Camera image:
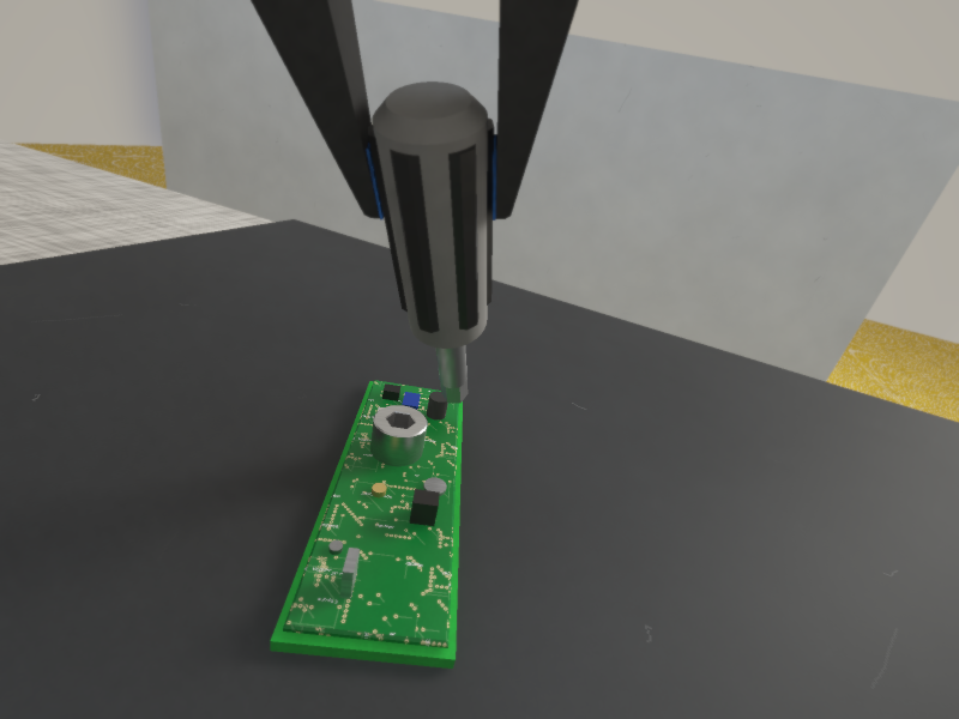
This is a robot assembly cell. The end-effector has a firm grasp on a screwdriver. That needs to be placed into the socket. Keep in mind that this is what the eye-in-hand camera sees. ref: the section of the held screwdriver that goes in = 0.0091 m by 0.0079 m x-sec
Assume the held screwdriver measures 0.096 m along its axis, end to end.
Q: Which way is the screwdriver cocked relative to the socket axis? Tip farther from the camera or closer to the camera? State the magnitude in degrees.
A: 25° farther
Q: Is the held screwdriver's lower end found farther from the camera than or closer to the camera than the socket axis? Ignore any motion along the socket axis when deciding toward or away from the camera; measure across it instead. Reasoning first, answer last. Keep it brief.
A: Tip at (454, 394), socket at (400, 419)
Gap along the axis ≈ 4.8 mm
Pushed straight in, it lands at (452, 406)
Its miss has a component of 21.9 px farther from the camera
Scale that way ≈ 1.68 px/mm
Offset = 21.9 / 1.68 = 13.0 mm
=> Farther
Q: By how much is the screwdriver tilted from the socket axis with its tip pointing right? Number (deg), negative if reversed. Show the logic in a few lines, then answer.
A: Tip at (454, 394)
50 mm back along its center line: (445, 286)
If it were straight, that would be at (483, 253)
The difference has a component of 33.2 px left
At about 3.59 px/mm, that's 33.2 / 3.59 = 9.2 mm
Its top leans asin(9.2 / 50) = 11° that way, so its tip points right
=> 11
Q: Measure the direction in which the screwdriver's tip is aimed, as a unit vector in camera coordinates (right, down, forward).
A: [0.01, 0.62, 0.78]
